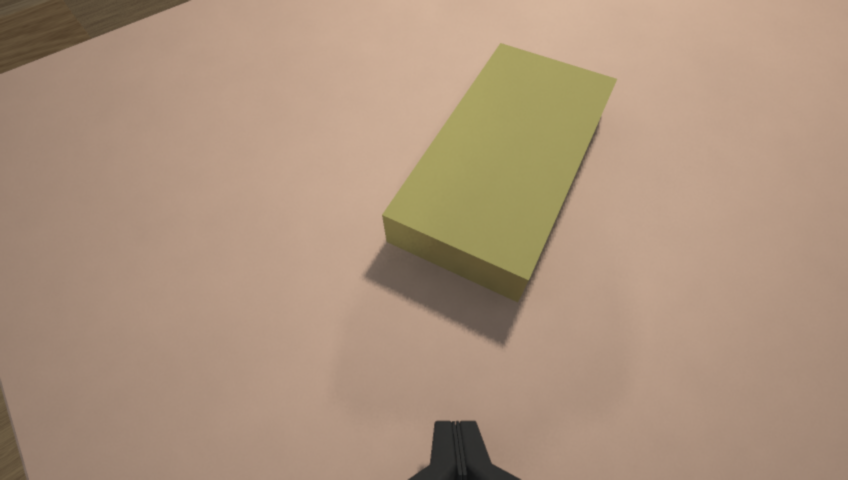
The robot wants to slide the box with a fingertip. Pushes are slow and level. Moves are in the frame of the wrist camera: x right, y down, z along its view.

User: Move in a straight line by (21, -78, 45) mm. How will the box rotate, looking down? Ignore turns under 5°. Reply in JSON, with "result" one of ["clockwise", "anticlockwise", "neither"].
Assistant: {"result": "neither"}
